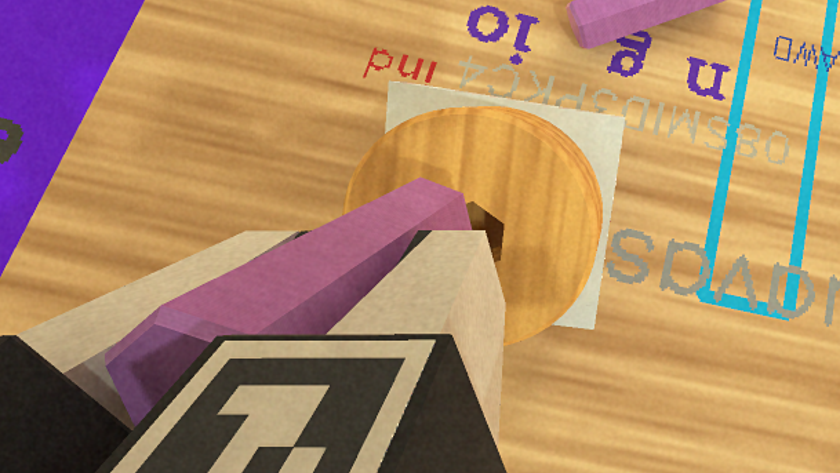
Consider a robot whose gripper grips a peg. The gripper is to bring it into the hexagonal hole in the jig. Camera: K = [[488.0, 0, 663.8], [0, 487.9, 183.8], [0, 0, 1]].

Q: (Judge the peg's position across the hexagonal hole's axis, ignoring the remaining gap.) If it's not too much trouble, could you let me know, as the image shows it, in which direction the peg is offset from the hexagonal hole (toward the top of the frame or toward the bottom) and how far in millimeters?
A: Toward the top of the frame, 7 mm

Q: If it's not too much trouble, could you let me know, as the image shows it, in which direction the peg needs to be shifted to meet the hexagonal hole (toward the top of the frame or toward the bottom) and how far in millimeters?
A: Toward the bottom of the frame, 7 mm

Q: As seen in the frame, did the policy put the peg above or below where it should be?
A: Above

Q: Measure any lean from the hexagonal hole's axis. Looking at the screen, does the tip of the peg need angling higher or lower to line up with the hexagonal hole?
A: Lower

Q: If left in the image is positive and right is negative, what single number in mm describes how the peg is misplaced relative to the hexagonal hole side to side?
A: +2 mm

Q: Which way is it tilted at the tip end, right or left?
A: right

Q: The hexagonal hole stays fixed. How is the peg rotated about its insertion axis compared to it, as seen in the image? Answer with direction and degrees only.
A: counterclockwise 17 degrees
